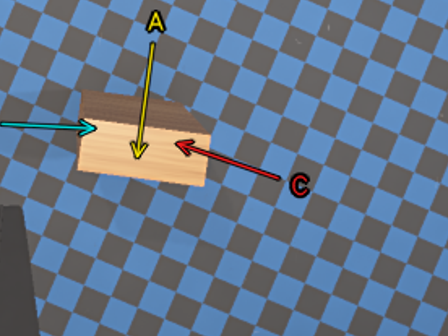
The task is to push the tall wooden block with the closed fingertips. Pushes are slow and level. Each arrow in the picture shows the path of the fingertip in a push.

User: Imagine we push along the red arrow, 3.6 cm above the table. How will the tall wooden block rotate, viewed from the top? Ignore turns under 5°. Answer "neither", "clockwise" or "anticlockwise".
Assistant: neither
